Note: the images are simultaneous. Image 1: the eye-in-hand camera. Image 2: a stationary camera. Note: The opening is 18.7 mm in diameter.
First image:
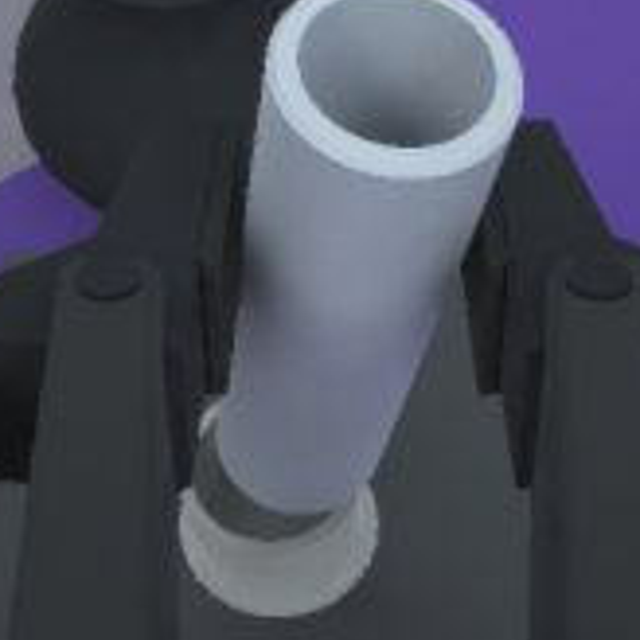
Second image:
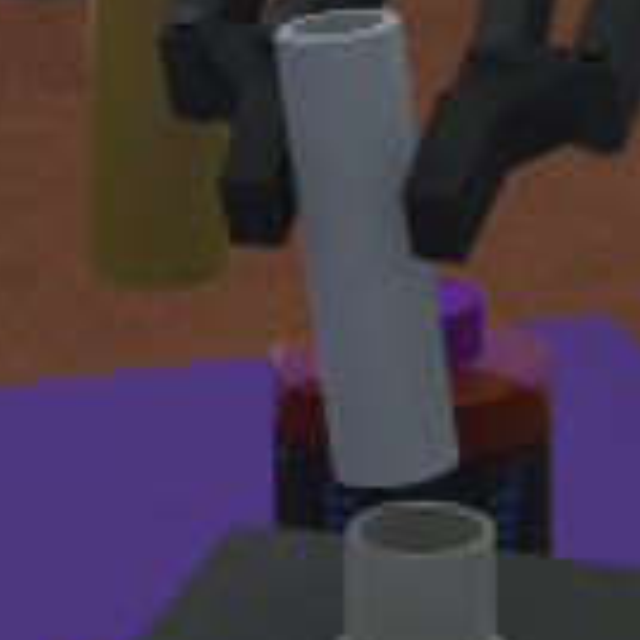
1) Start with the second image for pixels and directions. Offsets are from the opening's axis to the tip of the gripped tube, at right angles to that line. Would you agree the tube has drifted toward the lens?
No
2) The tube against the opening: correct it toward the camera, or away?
toward the camera
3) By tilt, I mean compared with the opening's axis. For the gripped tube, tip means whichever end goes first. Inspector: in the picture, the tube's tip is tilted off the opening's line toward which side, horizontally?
Right
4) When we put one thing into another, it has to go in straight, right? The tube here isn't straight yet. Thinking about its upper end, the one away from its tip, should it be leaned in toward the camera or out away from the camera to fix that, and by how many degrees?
In toward the camera, 3 degrees.
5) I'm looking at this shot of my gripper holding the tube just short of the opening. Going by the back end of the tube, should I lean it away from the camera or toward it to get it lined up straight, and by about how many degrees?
Toward the camera, 3°
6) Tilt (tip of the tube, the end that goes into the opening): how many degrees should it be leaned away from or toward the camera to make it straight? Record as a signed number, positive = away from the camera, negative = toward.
3°
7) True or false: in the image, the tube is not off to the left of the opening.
False
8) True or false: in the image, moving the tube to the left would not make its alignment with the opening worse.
False
